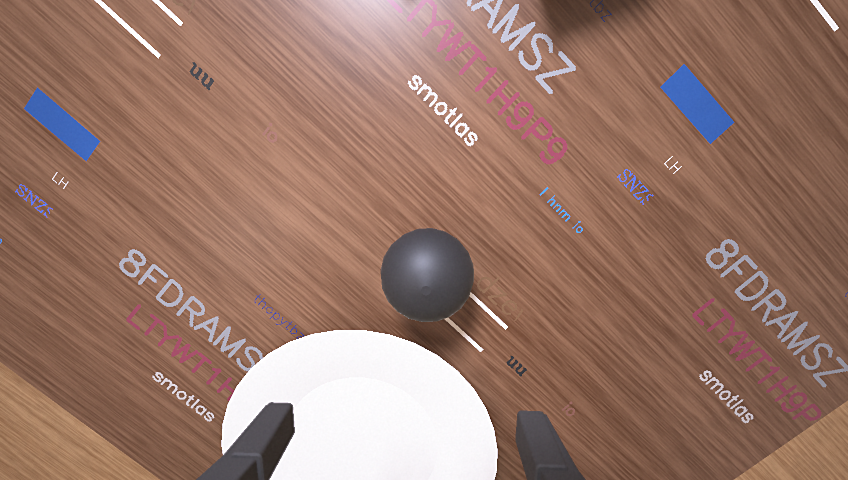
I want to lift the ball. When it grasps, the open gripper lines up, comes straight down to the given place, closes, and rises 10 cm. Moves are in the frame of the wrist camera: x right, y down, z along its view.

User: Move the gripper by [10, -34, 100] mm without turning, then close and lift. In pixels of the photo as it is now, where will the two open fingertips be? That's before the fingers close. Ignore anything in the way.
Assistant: [366, 288] and [490, 291]

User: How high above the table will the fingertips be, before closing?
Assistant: 68 mm

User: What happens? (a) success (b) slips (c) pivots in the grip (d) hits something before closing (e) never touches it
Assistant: b

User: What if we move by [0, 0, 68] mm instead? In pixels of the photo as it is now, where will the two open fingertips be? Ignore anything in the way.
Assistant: [339, 355] and [483, 360]
